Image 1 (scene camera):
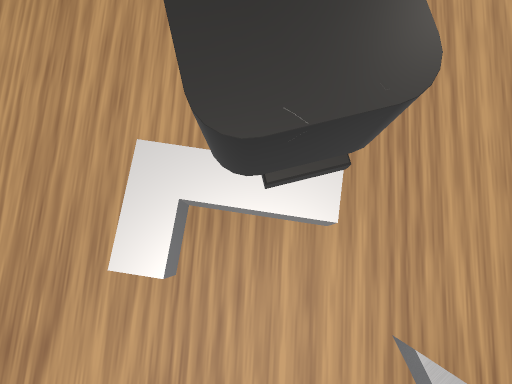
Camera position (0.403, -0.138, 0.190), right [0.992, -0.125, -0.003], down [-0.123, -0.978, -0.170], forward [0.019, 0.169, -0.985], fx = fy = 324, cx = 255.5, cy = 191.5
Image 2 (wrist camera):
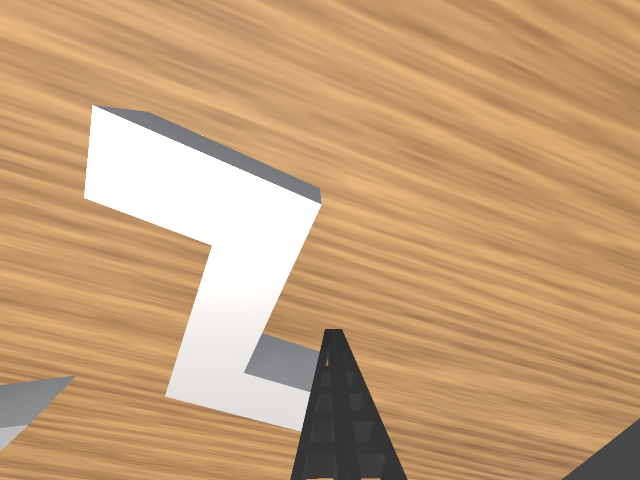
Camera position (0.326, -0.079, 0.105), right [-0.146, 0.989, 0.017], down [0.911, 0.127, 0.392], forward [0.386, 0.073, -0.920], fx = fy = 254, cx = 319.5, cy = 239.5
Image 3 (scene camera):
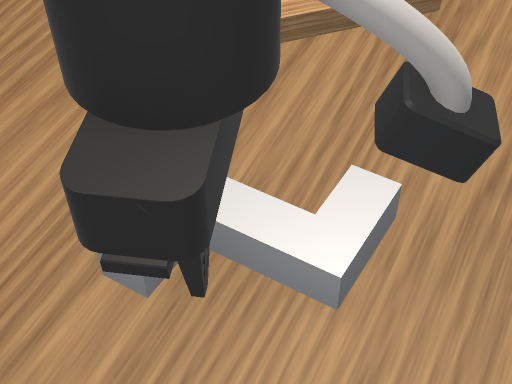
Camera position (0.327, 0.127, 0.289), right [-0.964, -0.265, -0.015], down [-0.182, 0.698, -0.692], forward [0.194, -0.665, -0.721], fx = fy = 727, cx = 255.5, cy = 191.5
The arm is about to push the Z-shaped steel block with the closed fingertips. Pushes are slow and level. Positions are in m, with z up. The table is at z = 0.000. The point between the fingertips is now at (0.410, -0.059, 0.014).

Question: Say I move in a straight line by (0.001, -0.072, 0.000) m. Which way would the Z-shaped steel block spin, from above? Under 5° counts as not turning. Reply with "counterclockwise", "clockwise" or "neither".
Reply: clockwise

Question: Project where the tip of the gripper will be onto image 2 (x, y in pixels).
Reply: (171, 320)

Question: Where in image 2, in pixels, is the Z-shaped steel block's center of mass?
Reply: (238, 297)
